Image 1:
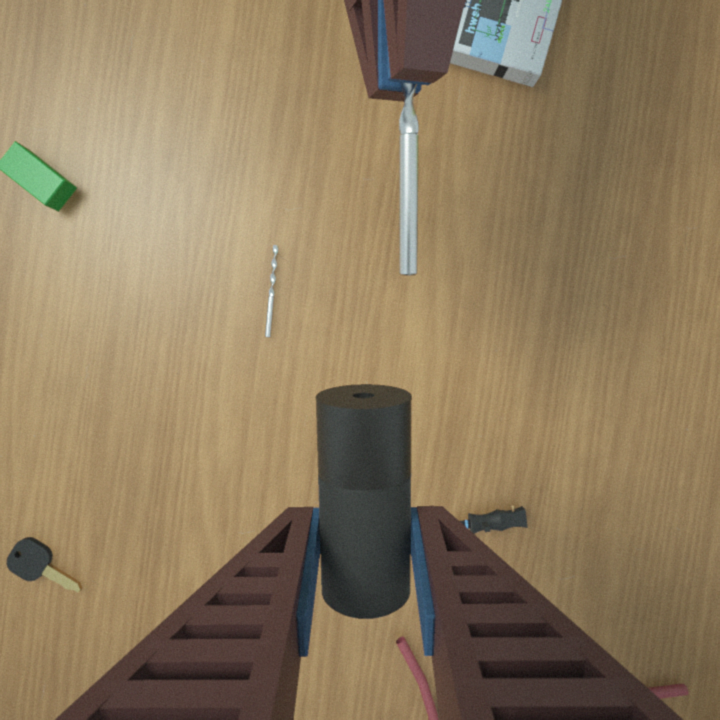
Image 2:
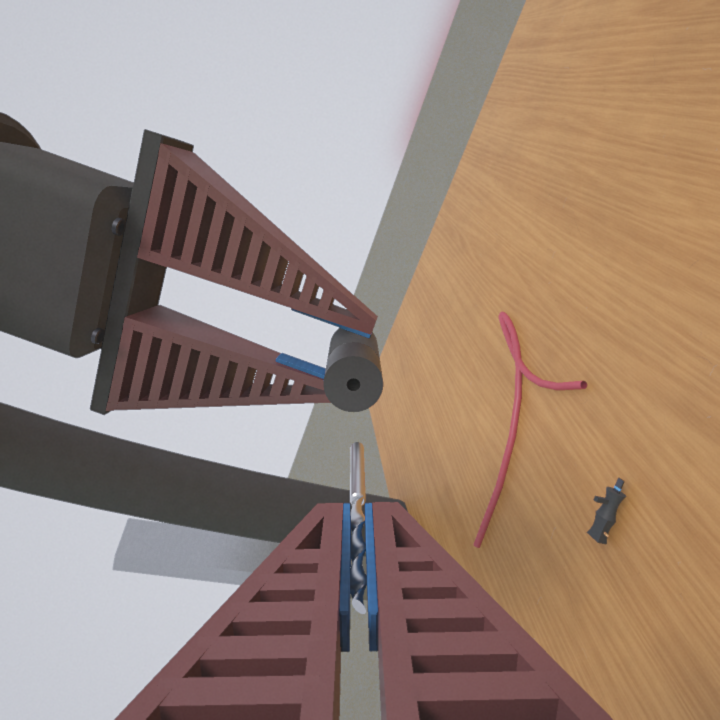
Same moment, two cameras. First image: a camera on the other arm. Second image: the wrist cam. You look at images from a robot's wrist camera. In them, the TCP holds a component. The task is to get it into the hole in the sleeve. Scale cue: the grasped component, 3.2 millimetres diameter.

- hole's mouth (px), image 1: [363, 395]
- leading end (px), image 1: [408, 275]
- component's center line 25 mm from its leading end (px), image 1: [408, 118]
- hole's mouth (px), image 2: [353, 384]
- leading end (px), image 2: [357, 447]
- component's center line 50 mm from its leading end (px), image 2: [358, 605]
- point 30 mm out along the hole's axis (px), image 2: [353, 433]
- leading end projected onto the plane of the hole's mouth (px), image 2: [356, 413]
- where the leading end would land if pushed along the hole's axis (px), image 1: [407, 389]

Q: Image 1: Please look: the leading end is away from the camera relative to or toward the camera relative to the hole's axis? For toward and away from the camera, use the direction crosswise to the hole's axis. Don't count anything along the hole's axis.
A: away

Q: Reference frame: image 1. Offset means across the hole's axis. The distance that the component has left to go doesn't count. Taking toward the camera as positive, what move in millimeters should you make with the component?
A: 4.0 mm

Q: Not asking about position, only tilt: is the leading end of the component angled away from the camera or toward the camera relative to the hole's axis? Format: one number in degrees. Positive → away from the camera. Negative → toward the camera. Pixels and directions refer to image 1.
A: 0.0

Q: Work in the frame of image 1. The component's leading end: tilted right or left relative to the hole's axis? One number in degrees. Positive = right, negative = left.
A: 0.0
